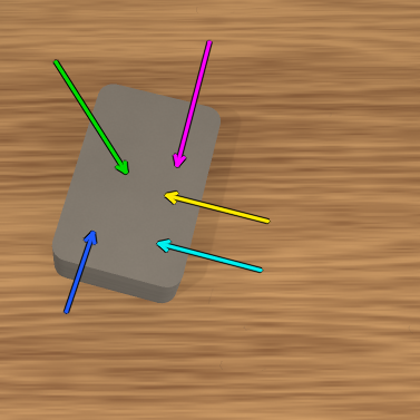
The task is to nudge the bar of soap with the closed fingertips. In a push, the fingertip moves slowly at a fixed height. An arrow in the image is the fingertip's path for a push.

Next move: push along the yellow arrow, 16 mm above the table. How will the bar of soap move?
It slides along with almost no turn.
